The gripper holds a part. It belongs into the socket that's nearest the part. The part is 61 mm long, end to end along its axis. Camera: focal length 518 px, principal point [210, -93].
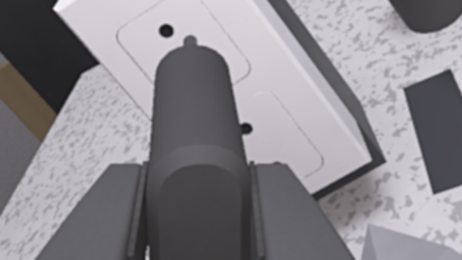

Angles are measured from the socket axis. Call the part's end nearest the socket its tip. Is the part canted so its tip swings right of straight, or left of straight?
Left

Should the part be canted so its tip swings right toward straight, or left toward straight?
Right

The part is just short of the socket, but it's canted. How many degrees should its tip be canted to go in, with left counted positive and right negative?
-4°

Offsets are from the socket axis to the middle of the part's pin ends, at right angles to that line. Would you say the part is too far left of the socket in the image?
No

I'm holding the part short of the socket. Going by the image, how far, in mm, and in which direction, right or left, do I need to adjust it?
2.4 mm, left

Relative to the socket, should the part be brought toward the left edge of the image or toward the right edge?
It should be brought toward the left edge.

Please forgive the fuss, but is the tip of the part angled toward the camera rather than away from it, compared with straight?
No

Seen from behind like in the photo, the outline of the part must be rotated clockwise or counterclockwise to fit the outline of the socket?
counterclockwise
